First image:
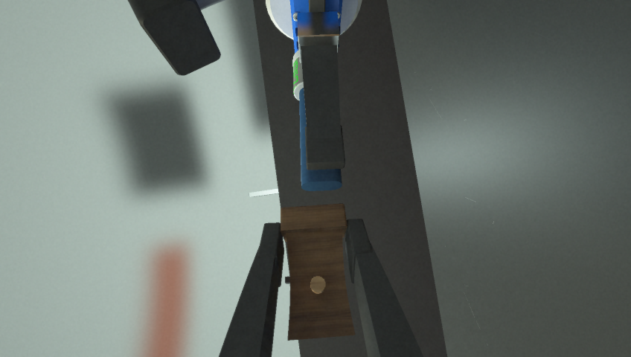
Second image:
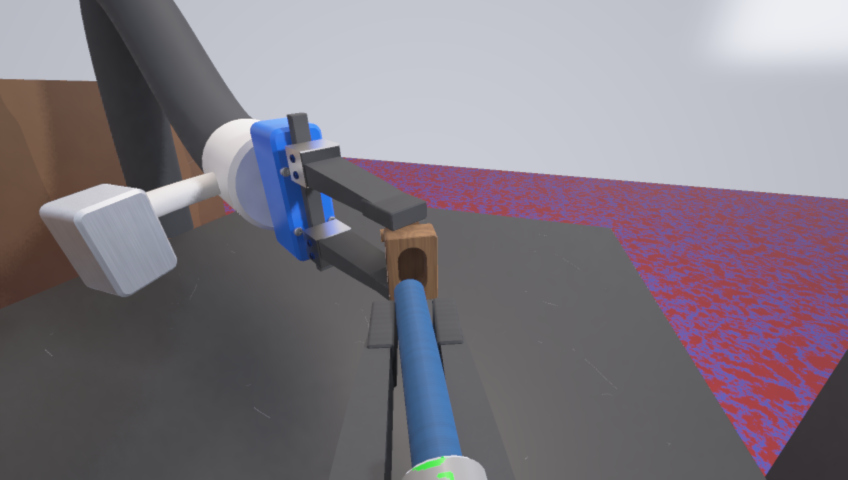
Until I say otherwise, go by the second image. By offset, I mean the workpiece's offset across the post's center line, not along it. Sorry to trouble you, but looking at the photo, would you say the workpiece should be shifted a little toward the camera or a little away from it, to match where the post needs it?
away
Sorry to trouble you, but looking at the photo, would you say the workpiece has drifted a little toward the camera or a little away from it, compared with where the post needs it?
toward
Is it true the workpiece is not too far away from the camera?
Yes
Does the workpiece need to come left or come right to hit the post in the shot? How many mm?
Left, 3.2 mm
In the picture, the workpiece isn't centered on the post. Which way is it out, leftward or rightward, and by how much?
Rightward, 3.2 mm
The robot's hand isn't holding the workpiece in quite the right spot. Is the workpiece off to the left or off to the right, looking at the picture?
It's off to the right.
